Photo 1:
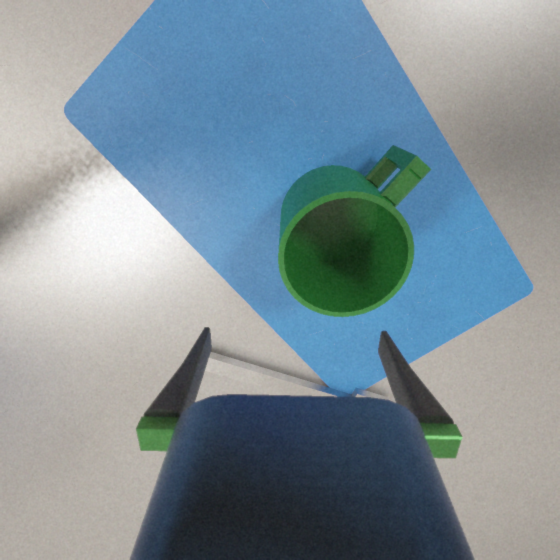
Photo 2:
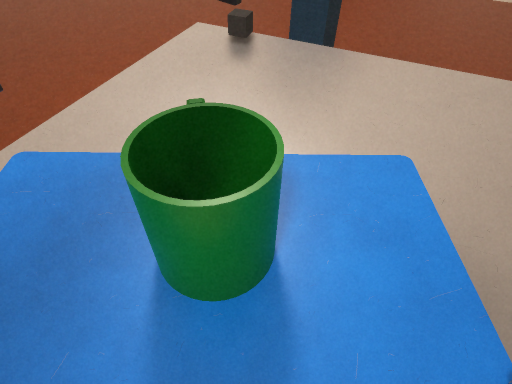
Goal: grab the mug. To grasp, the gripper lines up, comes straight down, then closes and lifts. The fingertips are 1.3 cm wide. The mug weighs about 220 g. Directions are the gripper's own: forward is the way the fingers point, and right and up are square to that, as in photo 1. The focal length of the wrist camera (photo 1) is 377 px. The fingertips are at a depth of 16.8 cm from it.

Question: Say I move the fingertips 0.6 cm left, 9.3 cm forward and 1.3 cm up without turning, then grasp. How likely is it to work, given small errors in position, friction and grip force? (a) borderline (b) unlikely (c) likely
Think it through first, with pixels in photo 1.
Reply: Open fingertips: (227, 239) and (342, 242)
Their height above the table: 5.9 cm
Way in: clear.
The fingers overlap it by 2.8 cm from their tips.
Width at the pads: 0.3 cm
Once gripped, the pads press on it head-on.
Weight: about 220 g
Center of mass: (341, 225), 4.2 cm horizontally from the middle of where it's gripped
The pads can hold that.
Answer: c
